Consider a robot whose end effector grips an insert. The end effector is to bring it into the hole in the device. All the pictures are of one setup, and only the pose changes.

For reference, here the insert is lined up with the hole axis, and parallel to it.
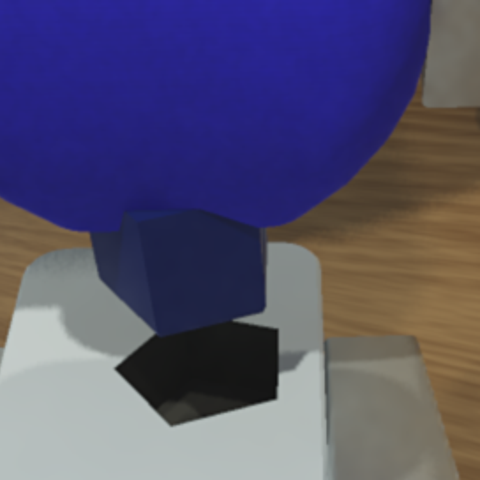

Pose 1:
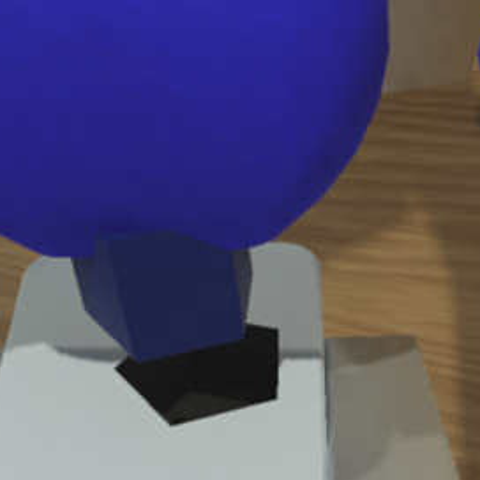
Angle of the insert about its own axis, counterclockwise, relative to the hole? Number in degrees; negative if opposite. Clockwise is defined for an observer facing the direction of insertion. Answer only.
-3

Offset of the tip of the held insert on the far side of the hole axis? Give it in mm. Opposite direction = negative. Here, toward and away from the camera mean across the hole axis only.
-1.3

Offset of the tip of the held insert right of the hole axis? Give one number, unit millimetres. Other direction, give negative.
-1.9

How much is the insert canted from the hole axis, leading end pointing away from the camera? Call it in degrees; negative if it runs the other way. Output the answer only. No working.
-6

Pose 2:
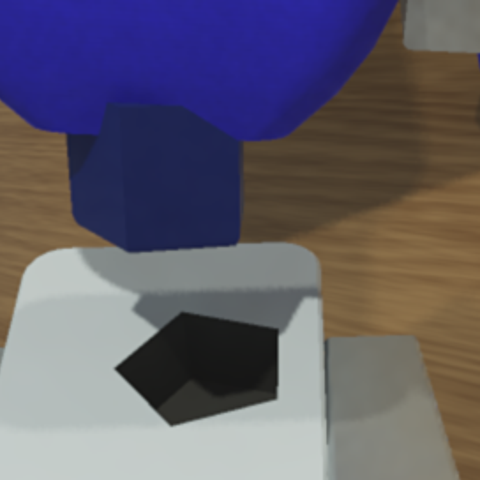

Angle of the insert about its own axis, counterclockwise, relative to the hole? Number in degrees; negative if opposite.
0

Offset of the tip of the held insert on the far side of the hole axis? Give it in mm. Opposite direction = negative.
3.5

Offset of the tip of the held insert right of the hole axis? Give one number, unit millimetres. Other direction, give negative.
-1.6

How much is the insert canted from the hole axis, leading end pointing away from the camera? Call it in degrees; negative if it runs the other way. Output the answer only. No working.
-17

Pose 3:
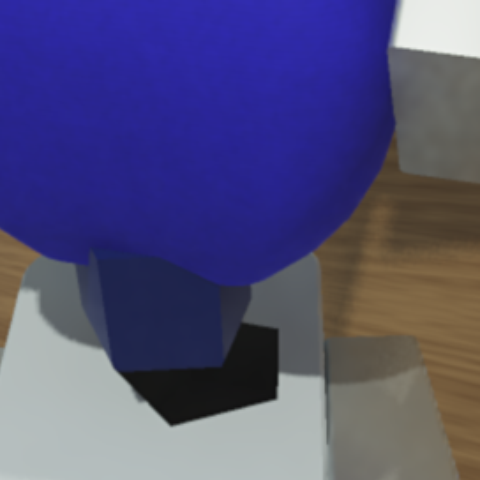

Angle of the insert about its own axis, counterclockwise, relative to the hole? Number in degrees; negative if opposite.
-13

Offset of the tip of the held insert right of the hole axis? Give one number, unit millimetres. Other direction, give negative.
-2.9

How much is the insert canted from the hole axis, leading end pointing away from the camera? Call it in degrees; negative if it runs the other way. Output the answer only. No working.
-2

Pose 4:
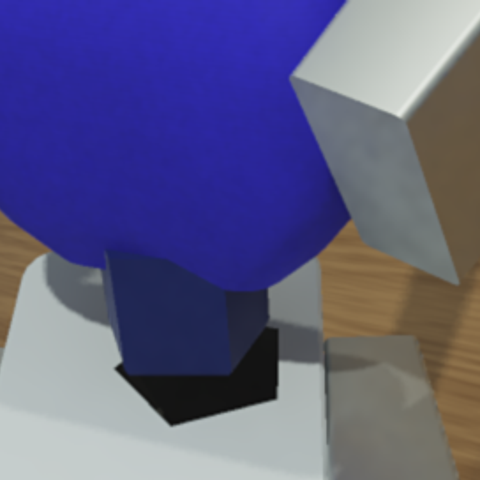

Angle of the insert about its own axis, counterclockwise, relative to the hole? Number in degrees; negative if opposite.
-20

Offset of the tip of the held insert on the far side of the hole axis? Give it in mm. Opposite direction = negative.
2.3

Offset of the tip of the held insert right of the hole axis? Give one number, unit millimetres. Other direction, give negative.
-1.3

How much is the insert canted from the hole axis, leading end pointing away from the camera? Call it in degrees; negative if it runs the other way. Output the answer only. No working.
-9
